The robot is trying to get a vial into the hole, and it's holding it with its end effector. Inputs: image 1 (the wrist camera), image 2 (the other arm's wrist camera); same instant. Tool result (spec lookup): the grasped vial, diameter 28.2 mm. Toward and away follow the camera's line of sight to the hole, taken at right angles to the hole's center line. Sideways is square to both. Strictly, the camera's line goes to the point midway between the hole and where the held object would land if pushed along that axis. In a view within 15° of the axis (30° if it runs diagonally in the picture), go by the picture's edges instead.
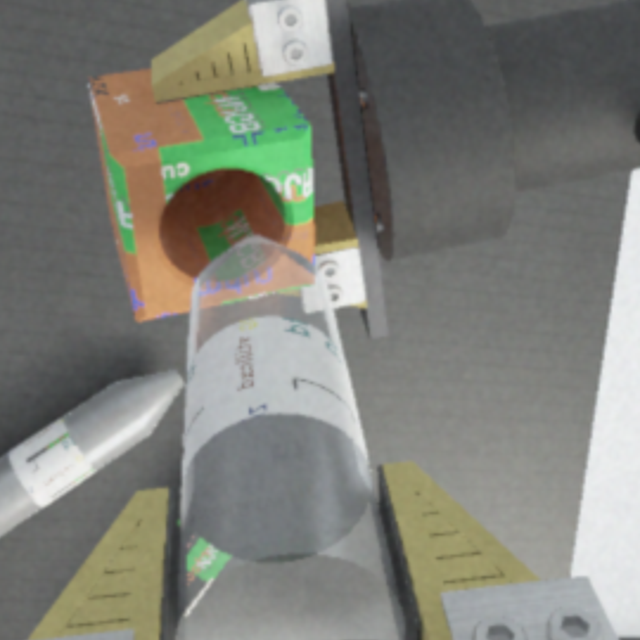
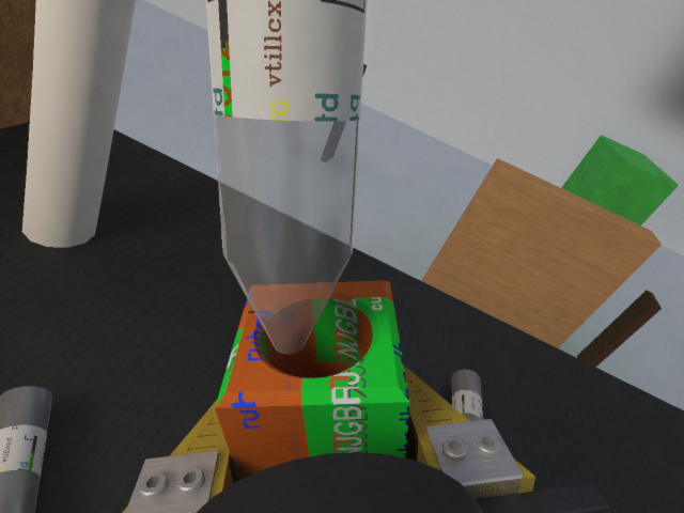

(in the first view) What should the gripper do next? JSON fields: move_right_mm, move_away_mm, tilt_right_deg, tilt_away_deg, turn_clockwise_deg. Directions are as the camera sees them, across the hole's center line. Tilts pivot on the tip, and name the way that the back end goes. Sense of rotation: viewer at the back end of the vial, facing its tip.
{"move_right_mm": -4.1, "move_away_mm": -8.0, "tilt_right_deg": 10, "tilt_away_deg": 8, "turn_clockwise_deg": 0}
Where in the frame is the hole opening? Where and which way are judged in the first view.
(225, 228)
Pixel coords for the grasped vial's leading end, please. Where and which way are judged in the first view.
(255, 249)
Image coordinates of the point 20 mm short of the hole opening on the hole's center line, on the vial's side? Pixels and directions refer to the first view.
(246, 275)
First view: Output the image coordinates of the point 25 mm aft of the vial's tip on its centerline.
(260, 304)
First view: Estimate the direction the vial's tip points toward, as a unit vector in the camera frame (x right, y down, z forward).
[-0.09, -0.41, 0.91]
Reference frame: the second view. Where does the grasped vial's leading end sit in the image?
(289, 345)
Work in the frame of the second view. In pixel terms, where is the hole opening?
(316, 329)
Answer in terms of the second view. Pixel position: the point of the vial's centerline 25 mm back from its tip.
(288, 250)
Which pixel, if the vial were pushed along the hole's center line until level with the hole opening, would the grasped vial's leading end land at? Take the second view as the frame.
(289, 348)
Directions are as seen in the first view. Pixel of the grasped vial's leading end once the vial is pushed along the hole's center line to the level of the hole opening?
(254, 247)
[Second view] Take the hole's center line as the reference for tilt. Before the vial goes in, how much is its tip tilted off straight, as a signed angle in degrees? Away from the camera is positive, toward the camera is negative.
-11°
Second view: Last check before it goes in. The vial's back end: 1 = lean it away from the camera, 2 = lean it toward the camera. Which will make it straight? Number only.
2
